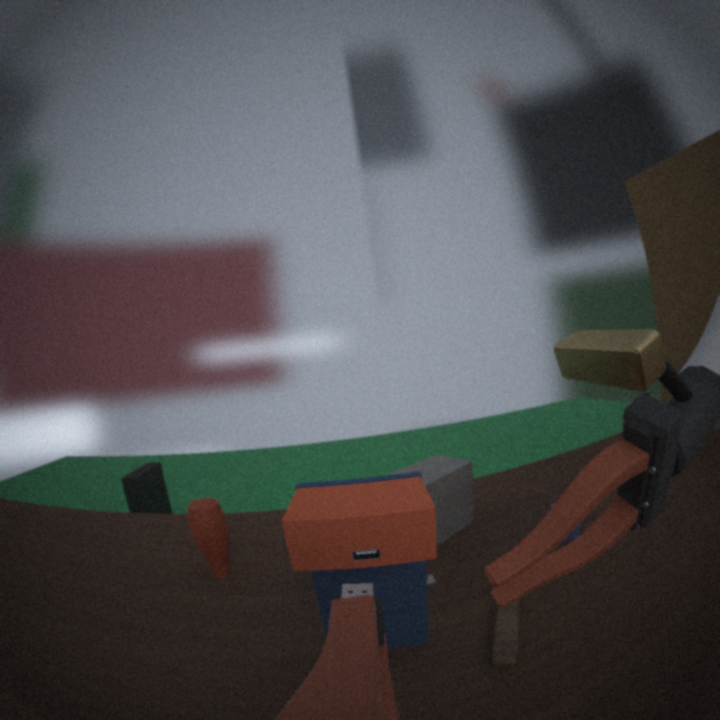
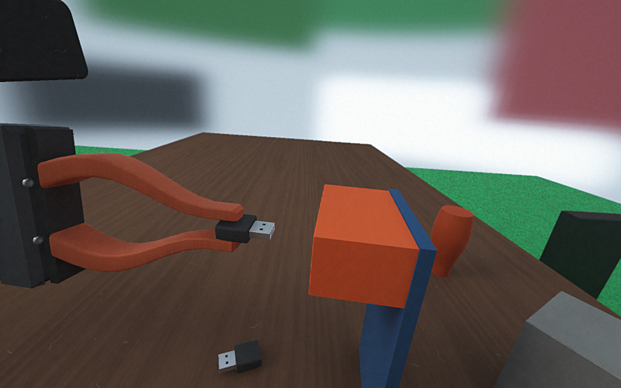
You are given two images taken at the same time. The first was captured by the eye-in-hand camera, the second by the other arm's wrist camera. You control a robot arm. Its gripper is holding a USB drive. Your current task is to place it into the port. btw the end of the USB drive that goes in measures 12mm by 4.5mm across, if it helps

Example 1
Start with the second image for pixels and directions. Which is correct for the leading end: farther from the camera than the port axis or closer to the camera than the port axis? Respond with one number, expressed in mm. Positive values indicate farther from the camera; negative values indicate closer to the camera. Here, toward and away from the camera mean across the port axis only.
3.1
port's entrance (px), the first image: [366, 554]
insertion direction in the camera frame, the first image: [0.00, 0.00, 1.00]
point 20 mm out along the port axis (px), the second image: [281, 236]
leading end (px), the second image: [272, 231]
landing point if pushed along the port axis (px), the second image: [317, 236]
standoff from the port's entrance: 26.0 mm
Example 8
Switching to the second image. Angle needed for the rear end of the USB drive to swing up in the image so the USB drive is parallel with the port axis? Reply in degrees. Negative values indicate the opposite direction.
0.0
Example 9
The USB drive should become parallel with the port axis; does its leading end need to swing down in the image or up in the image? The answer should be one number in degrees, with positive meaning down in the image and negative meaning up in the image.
0.0
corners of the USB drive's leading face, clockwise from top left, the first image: [342, 583], [372, 582], [372, 591], [343, 591]
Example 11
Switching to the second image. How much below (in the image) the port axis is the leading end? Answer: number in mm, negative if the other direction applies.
-2.5
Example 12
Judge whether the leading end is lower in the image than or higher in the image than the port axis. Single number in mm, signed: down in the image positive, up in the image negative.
-2.5
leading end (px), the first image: [357, 587]
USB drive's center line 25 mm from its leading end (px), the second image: [230, 226]
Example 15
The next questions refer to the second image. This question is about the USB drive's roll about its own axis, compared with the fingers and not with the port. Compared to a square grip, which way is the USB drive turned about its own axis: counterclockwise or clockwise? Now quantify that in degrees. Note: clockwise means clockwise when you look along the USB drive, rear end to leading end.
clockwise, 11.2 degrees
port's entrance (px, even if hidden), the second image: [316, 241]
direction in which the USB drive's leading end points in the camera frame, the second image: [0.99, 0.11, -0.08]
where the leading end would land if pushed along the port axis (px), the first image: [358, 554]
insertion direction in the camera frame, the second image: [0.99, 0.11, -0.08]
